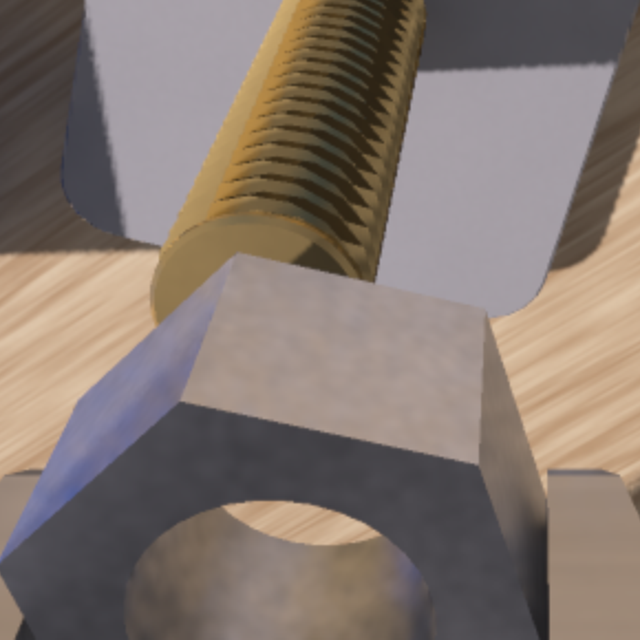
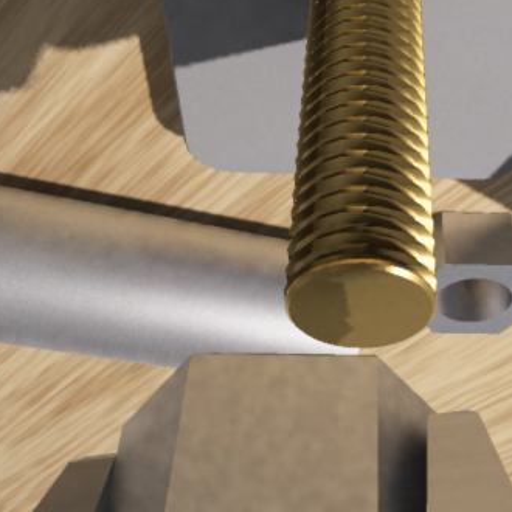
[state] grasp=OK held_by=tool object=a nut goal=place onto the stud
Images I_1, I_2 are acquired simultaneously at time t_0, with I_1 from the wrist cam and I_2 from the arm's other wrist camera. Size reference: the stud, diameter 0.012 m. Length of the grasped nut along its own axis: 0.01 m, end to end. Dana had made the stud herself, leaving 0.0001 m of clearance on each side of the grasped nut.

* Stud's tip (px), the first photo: [257, 311]
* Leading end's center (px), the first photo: [318, 445]
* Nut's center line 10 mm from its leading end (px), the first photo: [281, 618]
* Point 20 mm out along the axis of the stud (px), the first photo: [153, 622]
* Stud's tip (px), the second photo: [361, 311]
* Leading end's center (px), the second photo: [290, 422]
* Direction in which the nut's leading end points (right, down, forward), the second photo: [-0.03, -0.73, 0.68]
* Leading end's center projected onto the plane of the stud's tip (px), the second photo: [298, 310]
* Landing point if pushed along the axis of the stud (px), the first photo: [344, 329]
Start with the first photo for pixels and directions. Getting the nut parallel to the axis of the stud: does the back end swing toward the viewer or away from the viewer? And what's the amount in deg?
1° away
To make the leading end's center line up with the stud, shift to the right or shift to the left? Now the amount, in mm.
4.7 mm left
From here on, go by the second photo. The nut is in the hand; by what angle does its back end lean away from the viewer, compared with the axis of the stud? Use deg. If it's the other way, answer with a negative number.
+1
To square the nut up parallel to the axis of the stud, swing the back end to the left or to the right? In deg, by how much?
0°
